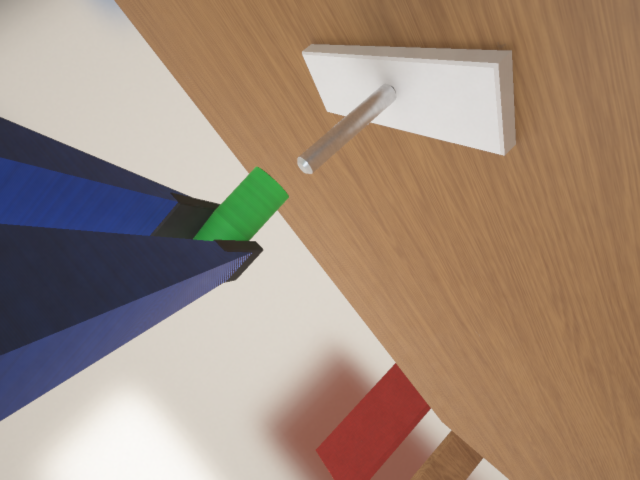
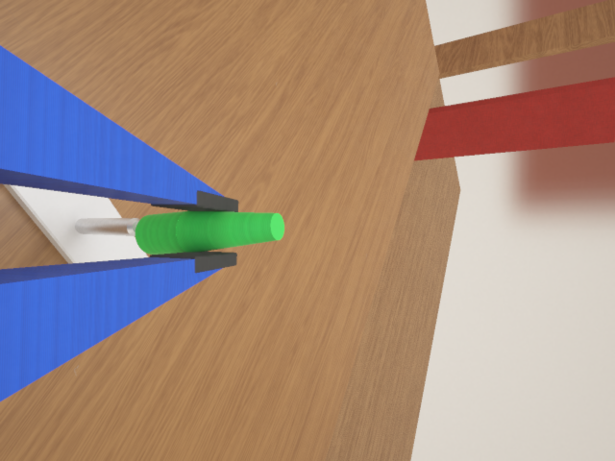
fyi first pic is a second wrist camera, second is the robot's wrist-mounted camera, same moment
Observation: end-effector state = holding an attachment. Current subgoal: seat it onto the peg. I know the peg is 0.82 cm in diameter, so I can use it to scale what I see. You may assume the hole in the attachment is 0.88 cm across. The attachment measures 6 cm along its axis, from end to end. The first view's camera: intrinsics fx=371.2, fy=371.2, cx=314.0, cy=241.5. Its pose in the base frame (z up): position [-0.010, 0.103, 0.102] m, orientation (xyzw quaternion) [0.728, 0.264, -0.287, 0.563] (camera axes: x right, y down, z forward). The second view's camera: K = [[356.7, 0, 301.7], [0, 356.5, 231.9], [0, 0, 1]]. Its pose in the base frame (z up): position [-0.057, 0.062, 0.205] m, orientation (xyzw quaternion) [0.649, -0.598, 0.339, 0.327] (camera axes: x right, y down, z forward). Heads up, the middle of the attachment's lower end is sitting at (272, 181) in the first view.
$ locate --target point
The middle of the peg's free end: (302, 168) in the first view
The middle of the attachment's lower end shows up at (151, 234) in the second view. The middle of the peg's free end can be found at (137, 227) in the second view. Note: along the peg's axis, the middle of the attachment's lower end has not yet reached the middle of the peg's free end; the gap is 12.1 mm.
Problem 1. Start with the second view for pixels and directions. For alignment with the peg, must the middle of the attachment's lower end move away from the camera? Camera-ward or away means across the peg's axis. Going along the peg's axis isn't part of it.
Yes
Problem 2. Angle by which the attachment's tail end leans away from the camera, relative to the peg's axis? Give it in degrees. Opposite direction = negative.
+8
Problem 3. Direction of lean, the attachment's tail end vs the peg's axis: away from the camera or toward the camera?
Away
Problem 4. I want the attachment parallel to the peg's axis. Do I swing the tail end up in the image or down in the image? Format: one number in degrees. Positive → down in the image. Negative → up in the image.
+4
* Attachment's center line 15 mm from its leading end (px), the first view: (245, 211)
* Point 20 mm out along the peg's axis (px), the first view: (262, 202)
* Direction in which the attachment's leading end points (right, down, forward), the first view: [0.66, -0.74, 0.08]
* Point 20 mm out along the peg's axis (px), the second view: (166, 227)
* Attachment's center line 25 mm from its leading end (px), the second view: (197, 231)
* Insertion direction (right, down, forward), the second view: [-0.83, -0.02, 0.56]
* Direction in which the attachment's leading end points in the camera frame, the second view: [-0.90, 0.05, 0.44]
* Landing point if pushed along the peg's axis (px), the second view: (135, 233)
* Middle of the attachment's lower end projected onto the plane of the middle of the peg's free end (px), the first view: (296, 161)
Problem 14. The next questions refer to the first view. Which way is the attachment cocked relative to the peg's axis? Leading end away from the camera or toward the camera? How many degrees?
6 deg toward
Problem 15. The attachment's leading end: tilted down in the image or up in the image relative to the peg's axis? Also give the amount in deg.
6 deg up
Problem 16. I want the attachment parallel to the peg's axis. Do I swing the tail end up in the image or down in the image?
Up
